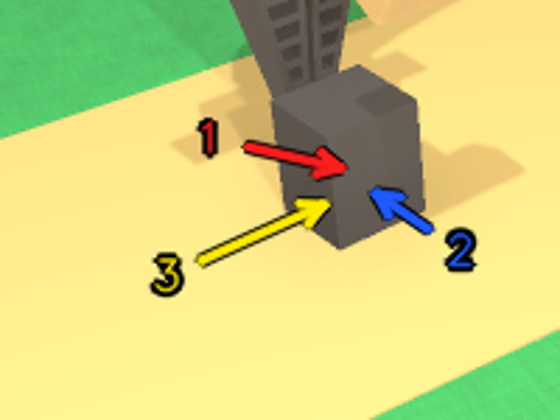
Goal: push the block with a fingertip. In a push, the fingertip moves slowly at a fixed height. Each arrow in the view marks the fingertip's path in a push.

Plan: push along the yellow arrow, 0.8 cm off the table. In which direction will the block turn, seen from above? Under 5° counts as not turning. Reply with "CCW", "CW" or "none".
none
